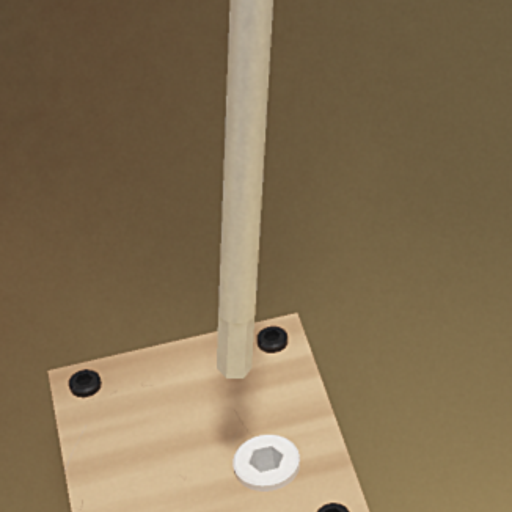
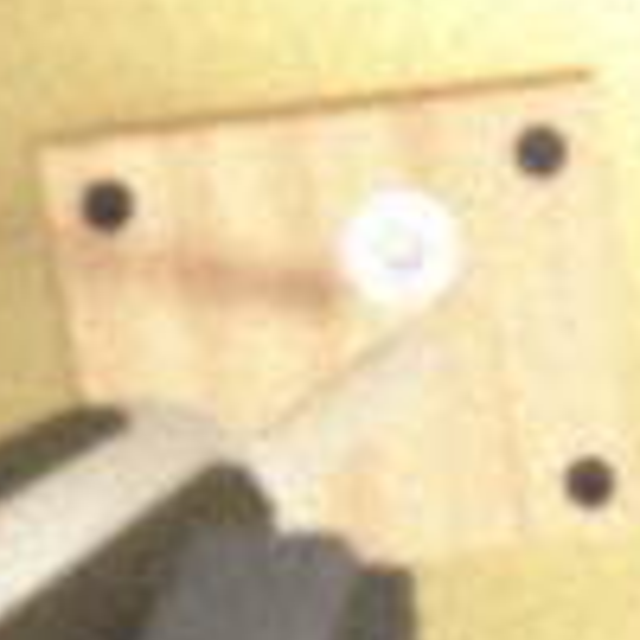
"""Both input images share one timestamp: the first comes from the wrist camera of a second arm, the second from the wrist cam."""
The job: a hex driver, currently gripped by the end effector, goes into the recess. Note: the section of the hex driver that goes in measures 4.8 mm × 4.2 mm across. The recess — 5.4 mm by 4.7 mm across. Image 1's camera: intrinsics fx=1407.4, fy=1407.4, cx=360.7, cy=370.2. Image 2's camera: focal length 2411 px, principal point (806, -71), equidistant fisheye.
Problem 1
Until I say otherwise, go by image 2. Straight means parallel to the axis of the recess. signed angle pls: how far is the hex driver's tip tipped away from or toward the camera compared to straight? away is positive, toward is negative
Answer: +8°

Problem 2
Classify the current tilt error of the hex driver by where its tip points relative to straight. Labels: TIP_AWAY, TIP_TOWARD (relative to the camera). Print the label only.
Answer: TIP_AWAY

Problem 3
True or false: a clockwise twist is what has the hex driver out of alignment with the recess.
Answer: True

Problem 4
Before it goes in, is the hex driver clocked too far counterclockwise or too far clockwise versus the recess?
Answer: clockwise

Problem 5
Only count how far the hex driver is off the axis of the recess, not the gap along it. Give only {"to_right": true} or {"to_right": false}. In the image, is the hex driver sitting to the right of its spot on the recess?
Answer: {"to_right": true}

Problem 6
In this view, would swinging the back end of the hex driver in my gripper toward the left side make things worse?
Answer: Yes

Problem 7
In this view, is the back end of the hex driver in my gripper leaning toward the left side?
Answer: Yes

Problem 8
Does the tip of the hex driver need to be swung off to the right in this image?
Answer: No.

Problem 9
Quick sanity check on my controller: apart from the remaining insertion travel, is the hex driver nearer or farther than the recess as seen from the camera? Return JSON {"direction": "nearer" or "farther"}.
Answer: {"direction": "farther"}

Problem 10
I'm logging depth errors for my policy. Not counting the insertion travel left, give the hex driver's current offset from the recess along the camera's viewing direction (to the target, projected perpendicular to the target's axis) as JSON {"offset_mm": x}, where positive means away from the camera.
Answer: {"offset_mm": 1.3}

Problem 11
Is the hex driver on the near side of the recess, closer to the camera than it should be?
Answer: No
